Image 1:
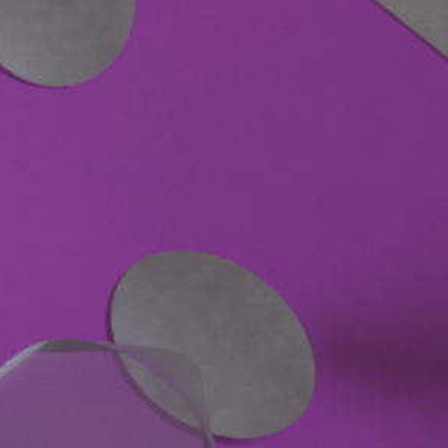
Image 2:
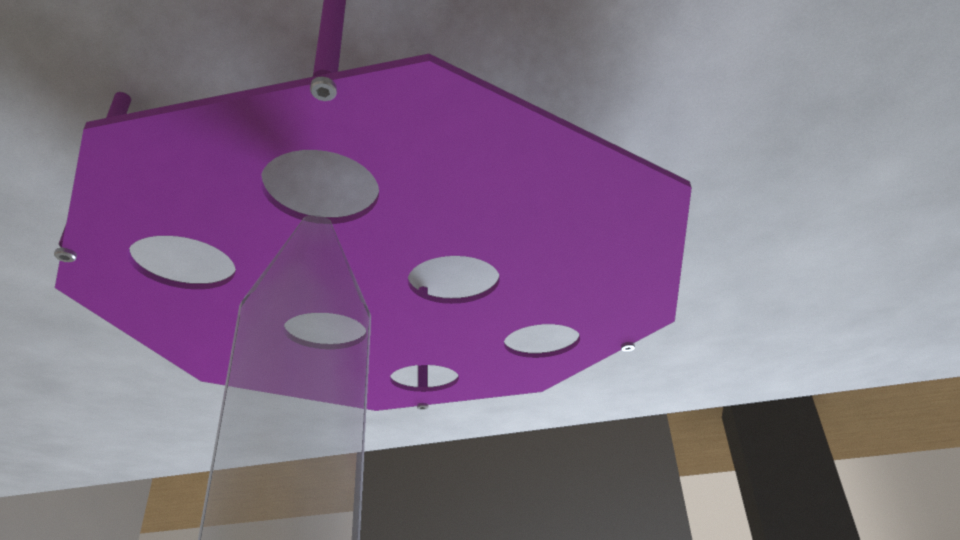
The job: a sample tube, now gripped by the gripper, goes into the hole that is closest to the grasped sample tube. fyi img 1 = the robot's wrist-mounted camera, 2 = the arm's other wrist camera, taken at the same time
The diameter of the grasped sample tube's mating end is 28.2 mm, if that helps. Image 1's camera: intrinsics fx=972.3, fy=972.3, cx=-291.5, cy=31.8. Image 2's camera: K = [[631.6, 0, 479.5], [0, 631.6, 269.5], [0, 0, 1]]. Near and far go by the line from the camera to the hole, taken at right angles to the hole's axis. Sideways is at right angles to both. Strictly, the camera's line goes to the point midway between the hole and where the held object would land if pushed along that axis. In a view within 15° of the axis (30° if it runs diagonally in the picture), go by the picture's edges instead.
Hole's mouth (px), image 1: (202, 347)
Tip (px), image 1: (175, 373)
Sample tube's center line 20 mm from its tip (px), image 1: (116, 434)
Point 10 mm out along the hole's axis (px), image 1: (177, 372)
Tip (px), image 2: (316, 223)
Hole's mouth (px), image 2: (320, 189)
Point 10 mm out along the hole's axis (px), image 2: (317, 222)
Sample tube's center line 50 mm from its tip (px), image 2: (294, 425)
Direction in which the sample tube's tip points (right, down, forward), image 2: [-0.05, -0.85, 0.53]
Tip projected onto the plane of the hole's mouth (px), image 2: (320, 190)
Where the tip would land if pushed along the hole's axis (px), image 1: (201, 346)
